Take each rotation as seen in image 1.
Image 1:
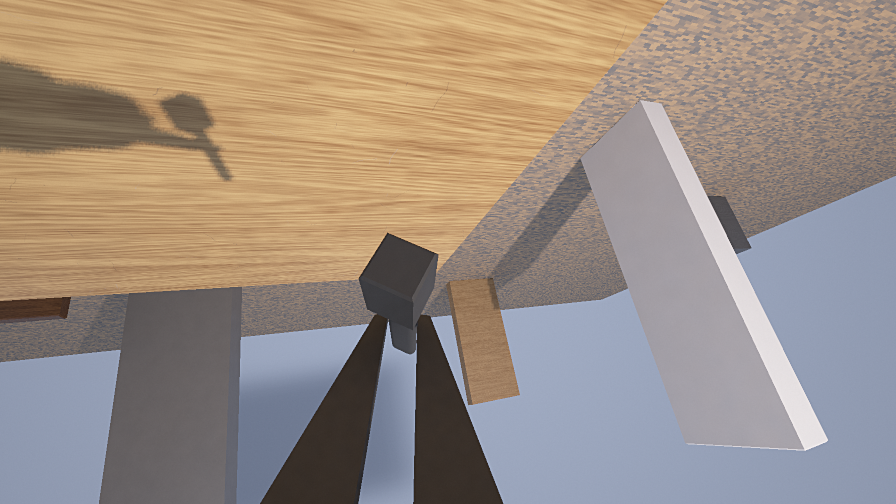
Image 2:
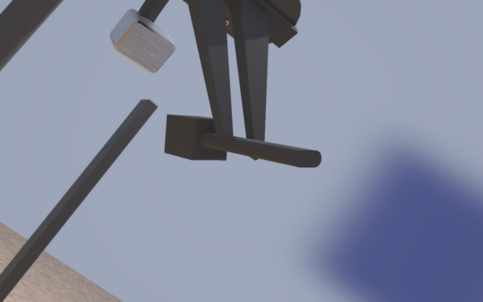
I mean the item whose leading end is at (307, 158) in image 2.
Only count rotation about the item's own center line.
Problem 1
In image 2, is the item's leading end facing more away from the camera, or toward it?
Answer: toward

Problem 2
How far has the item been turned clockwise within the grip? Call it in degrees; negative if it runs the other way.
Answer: 24

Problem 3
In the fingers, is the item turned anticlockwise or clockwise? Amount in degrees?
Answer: clockwise, 24°
